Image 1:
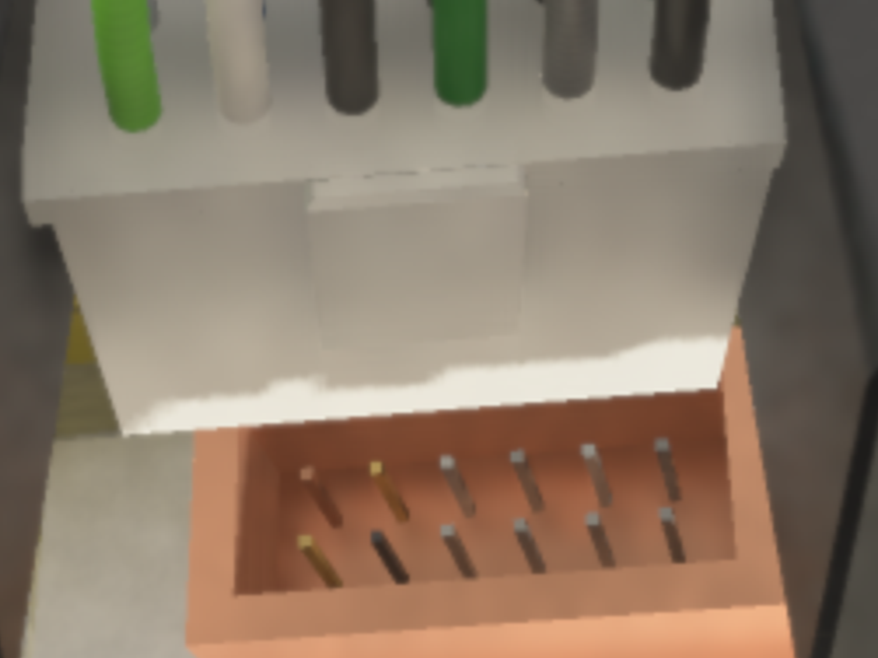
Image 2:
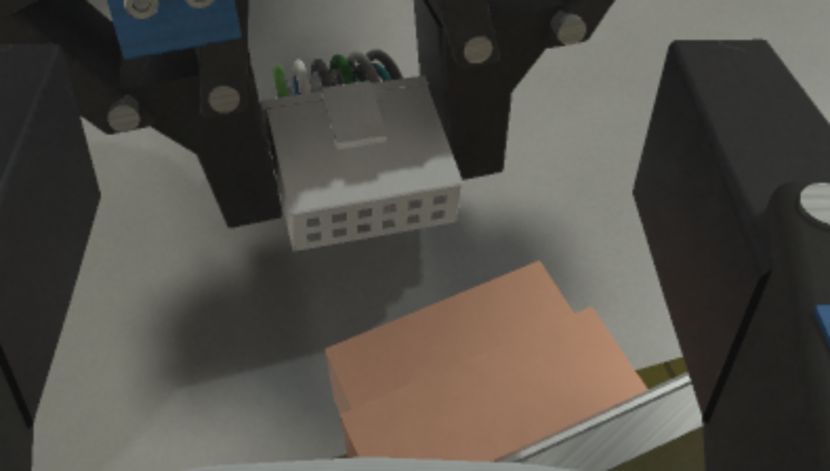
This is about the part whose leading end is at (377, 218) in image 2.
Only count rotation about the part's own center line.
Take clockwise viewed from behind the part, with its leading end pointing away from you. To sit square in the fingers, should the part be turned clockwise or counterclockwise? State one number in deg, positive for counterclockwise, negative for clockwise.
-4
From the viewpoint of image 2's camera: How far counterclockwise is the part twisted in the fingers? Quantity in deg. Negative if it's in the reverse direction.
-4
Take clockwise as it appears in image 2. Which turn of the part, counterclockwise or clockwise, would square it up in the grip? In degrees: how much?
counterclockwise, 4 degrees
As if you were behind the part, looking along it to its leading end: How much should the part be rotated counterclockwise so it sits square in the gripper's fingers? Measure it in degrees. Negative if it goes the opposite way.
-4
